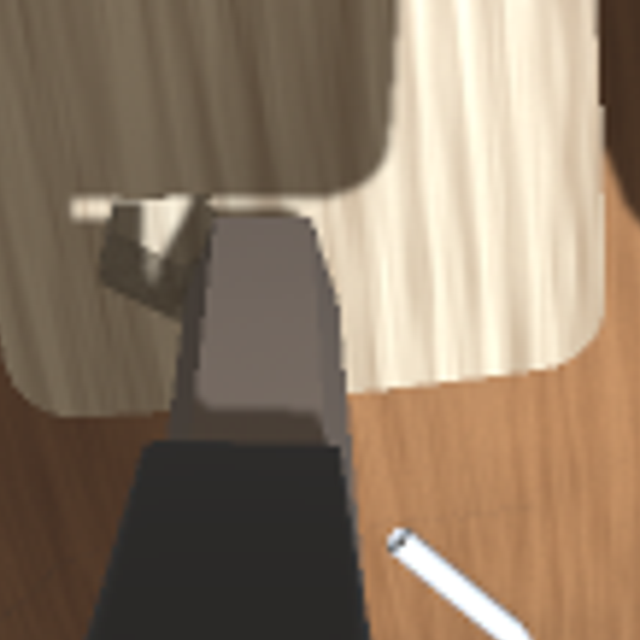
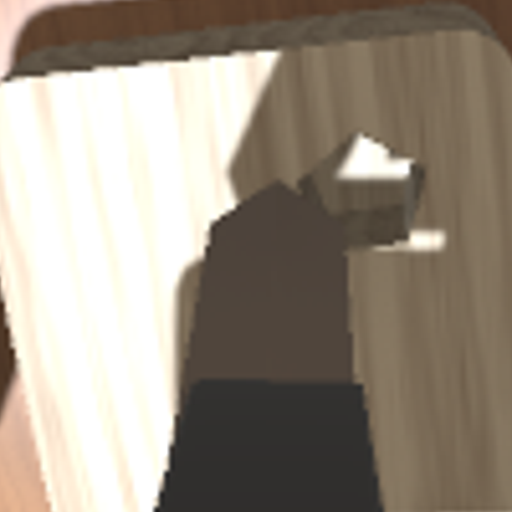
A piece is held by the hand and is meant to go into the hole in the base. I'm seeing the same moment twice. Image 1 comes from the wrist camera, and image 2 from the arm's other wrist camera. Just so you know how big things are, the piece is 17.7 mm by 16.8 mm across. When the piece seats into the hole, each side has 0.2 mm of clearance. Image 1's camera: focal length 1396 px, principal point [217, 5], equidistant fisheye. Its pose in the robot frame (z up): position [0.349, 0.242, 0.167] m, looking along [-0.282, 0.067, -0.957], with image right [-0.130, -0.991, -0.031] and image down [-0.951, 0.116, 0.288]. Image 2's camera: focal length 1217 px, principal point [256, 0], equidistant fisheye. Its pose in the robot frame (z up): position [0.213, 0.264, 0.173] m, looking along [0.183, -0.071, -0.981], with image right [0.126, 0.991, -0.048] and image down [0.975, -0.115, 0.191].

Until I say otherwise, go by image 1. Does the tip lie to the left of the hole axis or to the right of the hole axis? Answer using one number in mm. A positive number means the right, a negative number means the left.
11

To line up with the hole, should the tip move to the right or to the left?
Left
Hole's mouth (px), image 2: [363, 198]
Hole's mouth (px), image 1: [166, 257]
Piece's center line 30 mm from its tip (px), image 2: [270, 356]
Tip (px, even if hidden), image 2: [277, 241]
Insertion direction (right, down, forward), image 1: [0.03, -0.29, 0.96]
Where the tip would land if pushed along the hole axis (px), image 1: [262, 238]

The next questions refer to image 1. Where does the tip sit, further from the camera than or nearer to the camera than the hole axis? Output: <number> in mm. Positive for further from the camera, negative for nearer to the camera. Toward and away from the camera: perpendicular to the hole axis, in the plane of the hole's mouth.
-4
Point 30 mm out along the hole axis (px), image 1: [148, 387]

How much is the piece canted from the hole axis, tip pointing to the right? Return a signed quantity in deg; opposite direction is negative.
1

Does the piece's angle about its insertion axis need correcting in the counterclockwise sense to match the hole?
Yes.

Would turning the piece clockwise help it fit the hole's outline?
No.
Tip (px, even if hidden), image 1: [262, 275]
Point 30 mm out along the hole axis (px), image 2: [372, 286]
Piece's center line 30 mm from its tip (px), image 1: [259, 405]
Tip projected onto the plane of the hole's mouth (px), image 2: [279, 215]

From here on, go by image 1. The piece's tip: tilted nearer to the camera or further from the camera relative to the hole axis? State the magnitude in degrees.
Further, 3°

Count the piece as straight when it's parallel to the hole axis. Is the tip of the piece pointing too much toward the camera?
No
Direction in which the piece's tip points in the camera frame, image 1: [0.04, -0.24, 0.97]
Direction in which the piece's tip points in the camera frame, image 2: [0.04, -0.24, 0.97]
